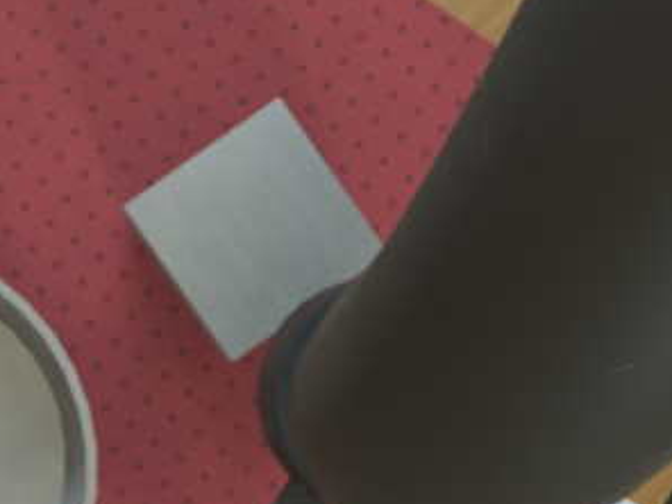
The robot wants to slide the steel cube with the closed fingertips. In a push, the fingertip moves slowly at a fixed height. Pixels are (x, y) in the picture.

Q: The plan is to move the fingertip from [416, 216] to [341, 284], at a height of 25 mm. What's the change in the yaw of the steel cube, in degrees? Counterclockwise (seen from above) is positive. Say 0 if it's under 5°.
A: -30
